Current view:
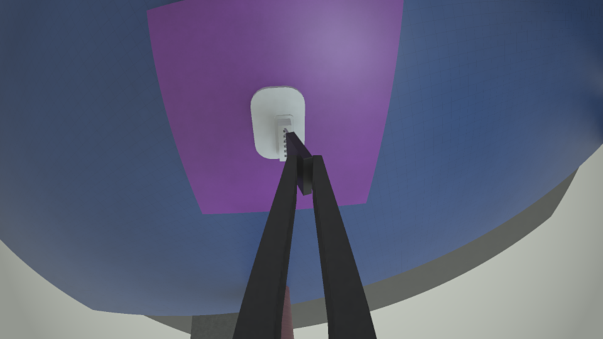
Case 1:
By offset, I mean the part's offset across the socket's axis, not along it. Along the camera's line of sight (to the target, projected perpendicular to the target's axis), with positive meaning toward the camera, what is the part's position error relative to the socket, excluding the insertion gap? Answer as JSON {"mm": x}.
{"mm": 5.8}
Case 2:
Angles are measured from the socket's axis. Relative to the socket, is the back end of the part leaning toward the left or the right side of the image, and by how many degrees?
Toward the right side, 15 degrees
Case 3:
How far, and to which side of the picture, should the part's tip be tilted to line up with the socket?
15° to the right
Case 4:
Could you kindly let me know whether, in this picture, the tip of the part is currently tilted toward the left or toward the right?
The tip is tilted toward the left.
